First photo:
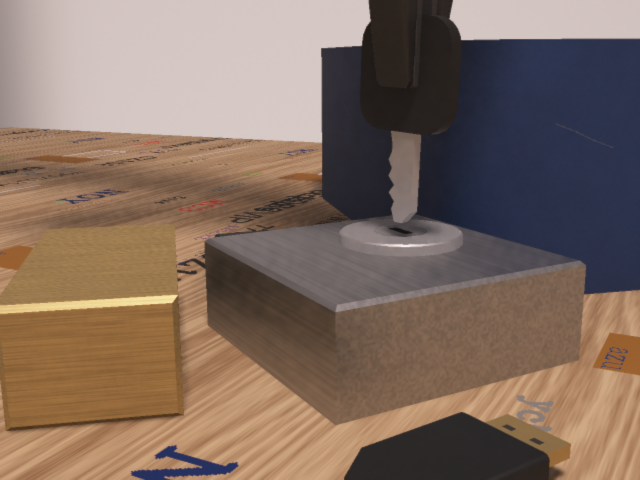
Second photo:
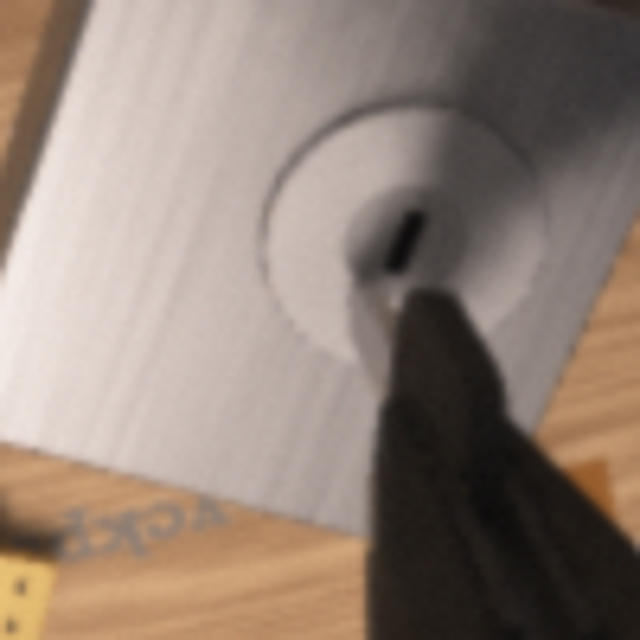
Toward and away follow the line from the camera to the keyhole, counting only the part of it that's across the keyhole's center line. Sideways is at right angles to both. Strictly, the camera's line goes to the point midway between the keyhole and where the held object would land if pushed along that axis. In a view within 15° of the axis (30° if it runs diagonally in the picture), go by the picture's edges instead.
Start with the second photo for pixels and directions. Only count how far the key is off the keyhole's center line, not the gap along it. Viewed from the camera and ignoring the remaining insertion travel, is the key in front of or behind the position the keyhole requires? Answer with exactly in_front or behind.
behind
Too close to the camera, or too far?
Too far.
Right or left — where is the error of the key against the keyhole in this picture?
Left
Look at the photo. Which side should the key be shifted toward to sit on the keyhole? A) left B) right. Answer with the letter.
B
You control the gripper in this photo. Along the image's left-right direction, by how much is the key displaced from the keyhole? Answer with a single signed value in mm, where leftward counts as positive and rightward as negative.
+6.9 mm
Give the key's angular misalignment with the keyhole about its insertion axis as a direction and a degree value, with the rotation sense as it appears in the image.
anticlockwise 15 deg
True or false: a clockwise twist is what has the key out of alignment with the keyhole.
False
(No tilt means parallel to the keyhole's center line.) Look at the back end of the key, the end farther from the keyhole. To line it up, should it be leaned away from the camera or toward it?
Toward it
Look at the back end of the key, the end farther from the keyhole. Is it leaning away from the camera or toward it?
Away
